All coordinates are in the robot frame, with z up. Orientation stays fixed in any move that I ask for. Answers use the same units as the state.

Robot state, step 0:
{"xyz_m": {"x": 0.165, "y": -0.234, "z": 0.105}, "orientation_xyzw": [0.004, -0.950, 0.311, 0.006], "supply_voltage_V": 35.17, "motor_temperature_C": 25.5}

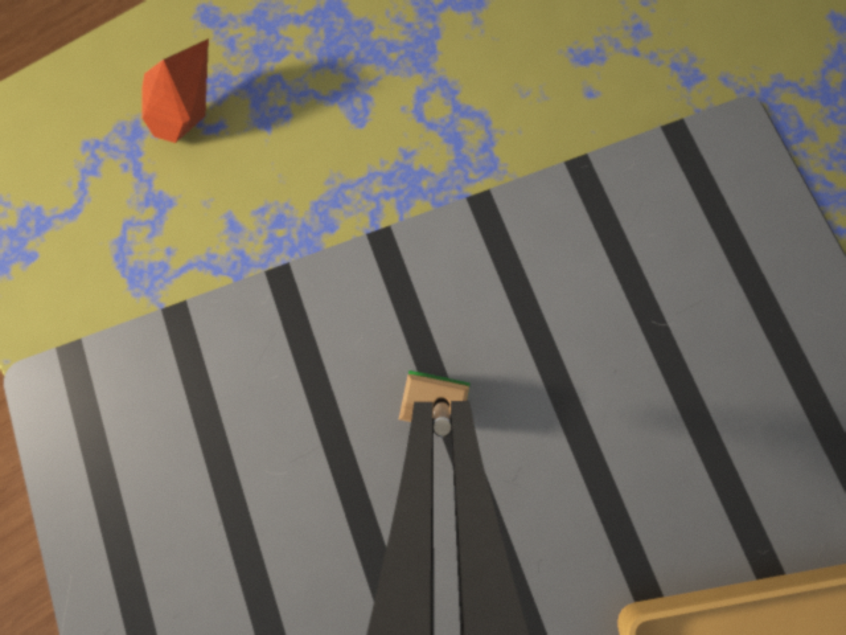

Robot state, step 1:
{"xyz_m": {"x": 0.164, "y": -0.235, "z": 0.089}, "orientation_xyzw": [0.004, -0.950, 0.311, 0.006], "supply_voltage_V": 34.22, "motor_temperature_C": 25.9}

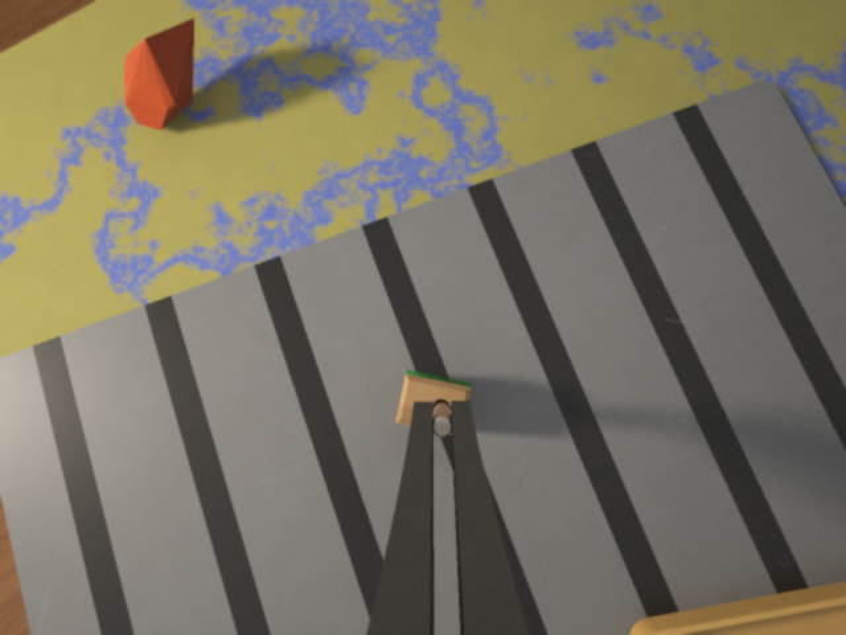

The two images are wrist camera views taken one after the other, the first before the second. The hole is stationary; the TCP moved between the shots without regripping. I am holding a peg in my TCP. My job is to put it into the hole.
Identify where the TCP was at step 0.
{"x": 0.165, "y": -0.234, "z": 0.105}
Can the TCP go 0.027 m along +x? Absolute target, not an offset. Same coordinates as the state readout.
{"x": 0.191, "y": -0.235, "z": 0.089}
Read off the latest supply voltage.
34.22 V
